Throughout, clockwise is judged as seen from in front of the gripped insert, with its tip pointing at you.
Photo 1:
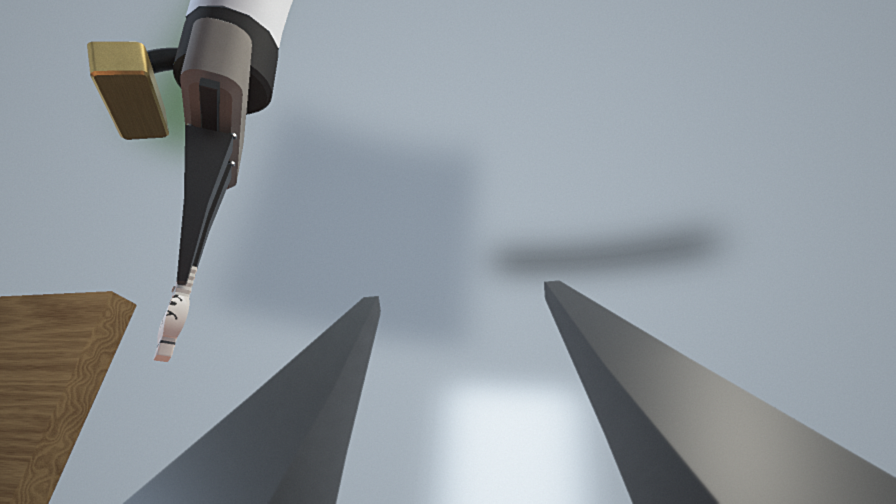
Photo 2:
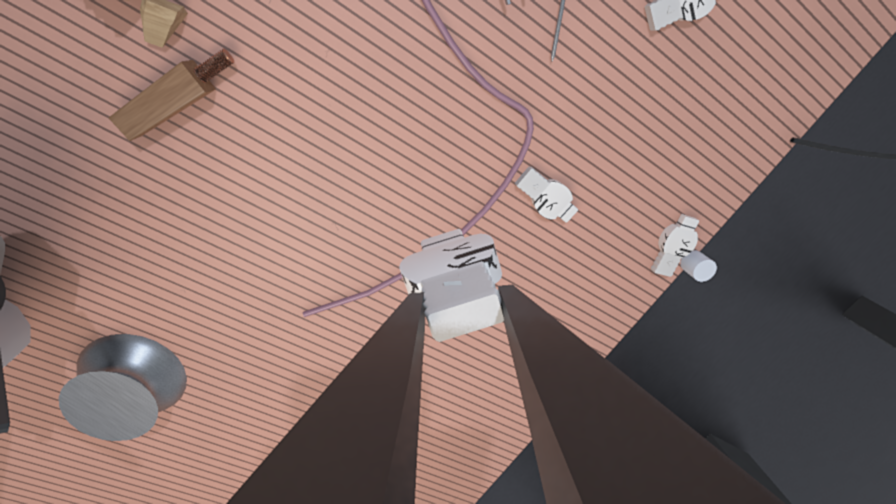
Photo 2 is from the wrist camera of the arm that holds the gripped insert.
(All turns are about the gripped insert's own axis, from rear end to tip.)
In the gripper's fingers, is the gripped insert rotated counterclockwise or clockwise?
clockwise
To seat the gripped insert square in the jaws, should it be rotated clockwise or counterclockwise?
counterclockwise
